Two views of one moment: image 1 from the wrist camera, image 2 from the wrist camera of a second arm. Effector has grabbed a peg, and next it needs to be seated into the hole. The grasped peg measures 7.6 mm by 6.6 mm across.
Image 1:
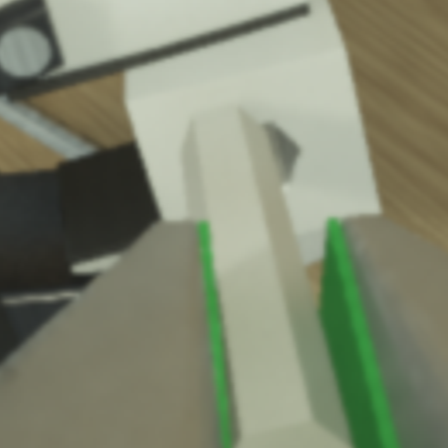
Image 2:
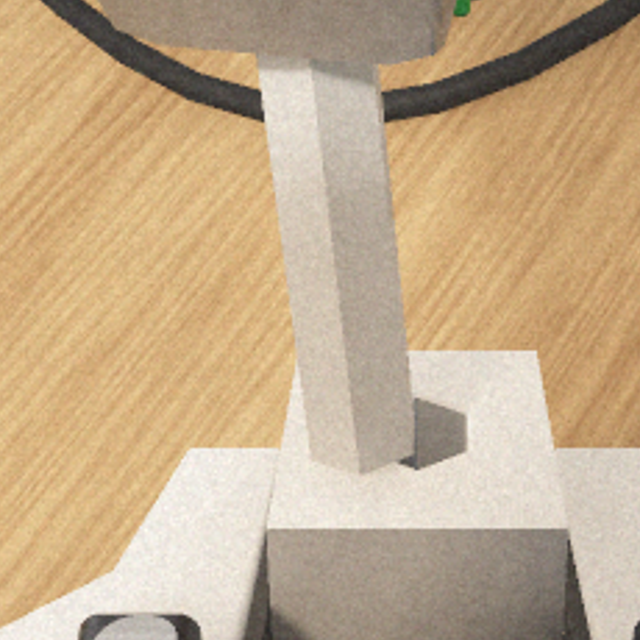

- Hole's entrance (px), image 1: (257, 161)
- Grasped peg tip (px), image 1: (222, 141)
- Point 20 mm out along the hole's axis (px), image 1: (282, 302)
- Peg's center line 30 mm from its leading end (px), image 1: (262, 341)
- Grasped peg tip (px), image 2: (364, 439)
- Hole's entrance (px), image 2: (417, 428)
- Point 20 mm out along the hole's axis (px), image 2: (417, 155)
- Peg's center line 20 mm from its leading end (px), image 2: (330, 152)
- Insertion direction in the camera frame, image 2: [0.00, 0.94, 0.33]
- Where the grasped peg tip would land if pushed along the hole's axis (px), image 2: (364, 451)
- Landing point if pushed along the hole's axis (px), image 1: (222, 135)

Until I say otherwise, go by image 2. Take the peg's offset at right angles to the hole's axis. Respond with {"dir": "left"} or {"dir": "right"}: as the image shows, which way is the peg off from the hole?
{"dir": "left"}

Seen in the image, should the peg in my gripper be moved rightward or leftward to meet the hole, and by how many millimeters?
Rightward, 4 mm

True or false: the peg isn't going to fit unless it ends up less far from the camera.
False

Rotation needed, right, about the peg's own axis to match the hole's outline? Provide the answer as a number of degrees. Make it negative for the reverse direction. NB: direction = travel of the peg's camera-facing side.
1

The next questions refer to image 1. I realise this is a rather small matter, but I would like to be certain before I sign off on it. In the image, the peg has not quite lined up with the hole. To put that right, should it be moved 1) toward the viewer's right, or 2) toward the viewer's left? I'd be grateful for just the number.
1

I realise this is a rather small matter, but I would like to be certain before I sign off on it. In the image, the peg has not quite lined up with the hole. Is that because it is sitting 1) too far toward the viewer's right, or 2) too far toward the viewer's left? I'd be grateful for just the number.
2

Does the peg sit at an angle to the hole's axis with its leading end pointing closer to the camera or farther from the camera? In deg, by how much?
Farther, 5°

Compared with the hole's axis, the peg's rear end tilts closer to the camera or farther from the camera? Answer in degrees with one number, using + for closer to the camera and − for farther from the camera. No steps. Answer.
5
